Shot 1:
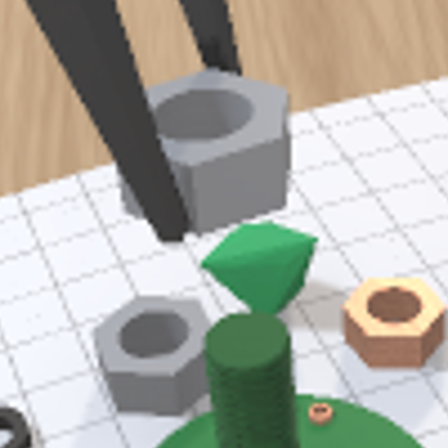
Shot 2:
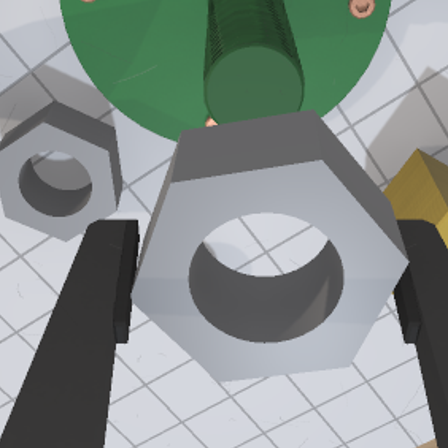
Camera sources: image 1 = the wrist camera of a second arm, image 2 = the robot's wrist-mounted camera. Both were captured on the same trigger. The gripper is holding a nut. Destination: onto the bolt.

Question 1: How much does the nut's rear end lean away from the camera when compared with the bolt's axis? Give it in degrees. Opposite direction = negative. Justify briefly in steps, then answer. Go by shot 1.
If it were straight, the nut would be seen about 54° from end-on
It's seen about 56° from end-on
Its rear end leans 56 - 54 = 2° away from the camera, so its leading end points towards the camera
Final answer: 2
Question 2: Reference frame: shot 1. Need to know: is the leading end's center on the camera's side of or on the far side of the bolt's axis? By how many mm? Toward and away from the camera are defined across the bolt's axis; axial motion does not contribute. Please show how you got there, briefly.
Shot 1: leading end at (209, 184), bolt at (246, 337)
Shot 2: leading end at (264, 219), bolt at (254, 93)
Let g be the gap along the axis, d the offset away from shot 1's camera, and s the offset to the right in shot 1
s ≈ -4.1 mm
In shot 1 it looks 32.1 mm out along the axis: 0.74 g + 0.67 d + 0.01 s = 32.1
In shot 2 it looks -0.4 mm across the axis (right is positive): -0.98 d - 0.22 s = -0.4
Solving: g = 42.2 mm, d = 1.3 mm
Final answer: 1.3 mm to the far side
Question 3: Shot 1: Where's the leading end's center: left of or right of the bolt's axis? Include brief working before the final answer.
Leading end at (209, 184), bolt at (246, 337)
Gap along the axis ≈ 42.3 mm
Pushed straight on, it lands at (227, 335)
Its miss has a component of 18.6 px left
Scale that way ≈ 4.51 px/mm
Offset = 18.6 / 4.51 = 4.1 mm
Final answer: left
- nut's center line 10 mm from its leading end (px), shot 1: (204, 143)
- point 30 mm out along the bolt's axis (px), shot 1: (235, 233)
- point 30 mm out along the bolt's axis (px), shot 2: (261, 158)
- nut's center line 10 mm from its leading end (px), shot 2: (265, 253)
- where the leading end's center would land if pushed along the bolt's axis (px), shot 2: (254, 115)
